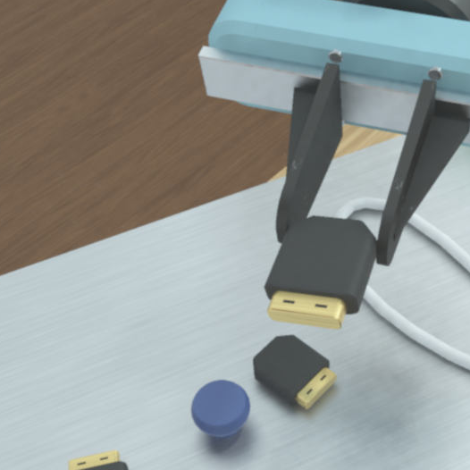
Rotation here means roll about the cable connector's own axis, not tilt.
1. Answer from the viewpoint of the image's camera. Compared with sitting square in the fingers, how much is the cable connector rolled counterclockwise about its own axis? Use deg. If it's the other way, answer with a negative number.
8
